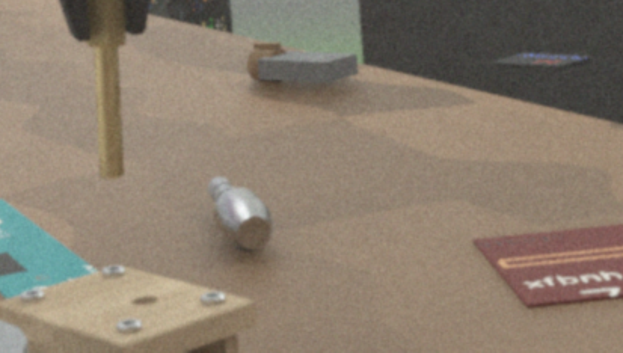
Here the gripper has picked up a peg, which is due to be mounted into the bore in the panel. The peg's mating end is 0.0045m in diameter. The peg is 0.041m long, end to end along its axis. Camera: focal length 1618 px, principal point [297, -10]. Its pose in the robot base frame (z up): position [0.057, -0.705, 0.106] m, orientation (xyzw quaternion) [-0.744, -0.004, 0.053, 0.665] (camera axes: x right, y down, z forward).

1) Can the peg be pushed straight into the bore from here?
Not yet. Swing the peg's rear end 2° left, pivoting on its tip. Move the peg 4.0 mm right and 1.3 mm to the far side. Then push it straight in.
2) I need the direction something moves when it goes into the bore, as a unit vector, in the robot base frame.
[0.00, 0.00, -1.00]
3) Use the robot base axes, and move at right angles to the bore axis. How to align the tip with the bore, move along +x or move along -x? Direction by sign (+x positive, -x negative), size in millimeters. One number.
+3.6
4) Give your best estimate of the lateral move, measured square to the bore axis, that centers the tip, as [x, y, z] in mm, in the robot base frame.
[3.6, 2.1, 0.0]
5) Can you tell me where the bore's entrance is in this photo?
[144, 300]
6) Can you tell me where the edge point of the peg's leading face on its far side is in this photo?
[112, 175]
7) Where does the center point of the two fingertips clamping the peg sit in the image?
[108, 36]
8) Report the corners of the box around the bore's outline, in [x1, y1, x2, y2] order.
[130, 296, 158, 304]
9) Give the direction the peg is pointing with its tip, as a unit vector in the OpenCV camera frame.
[0.04, 0.99, 0.09]
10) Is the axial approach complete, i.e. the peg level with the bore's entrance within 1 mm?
no
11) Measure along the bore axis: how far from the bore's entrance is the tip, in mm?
24.2 mm
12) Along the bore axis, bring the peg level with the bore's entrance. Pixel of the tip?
[123, 304]
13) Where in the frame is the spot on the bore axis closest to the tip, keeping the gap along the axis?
[133, 173]
